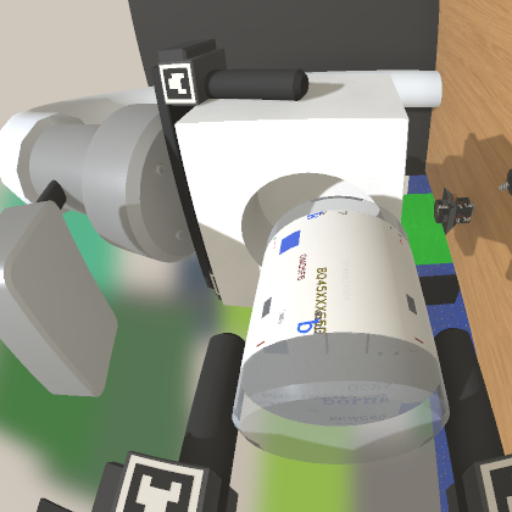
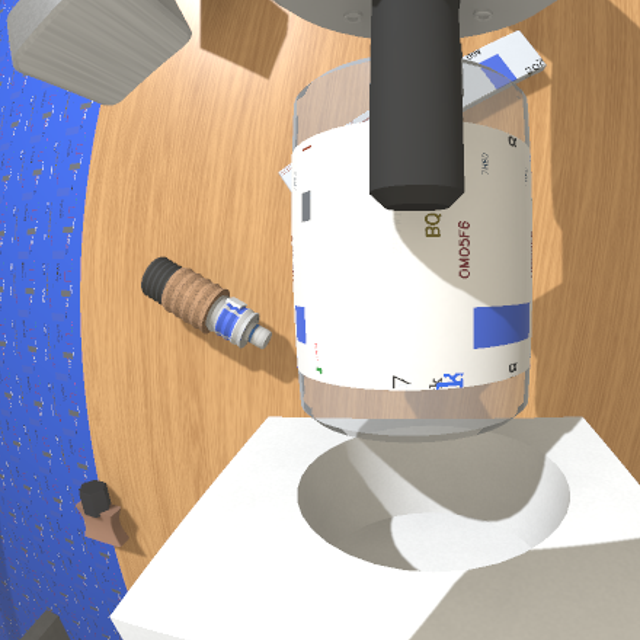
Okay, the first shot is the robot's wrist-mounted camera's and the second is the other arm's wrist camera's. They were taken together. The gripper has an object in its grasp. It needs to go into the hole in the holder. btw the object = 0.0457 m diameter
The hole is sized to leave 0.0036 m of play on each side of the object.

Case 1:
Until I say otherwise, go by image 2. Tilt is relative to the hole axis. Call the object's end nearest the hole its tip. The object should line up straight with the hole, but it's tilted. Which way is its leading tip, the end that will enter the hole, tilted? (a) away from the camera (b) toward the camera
b
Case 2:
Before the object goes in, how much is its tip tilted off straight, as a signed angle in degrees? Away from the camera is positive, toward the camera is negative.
-3°
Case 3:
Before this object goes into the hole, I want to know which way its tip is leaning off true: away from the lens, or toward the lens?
Toward the lens
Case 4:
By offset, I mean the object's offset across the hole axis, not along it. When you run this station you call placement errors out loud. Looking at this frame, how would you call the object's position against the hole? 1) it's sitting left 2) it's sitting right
1
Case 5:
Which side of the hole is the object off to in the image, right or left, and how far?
Left, 3.8 mm
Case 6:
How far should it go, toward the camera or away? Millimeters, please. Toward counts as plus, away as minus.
+9.6 mm
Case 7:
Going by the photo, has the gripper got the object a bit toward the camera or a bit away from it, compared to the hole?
A bit away from the camera, 9.6 mm.
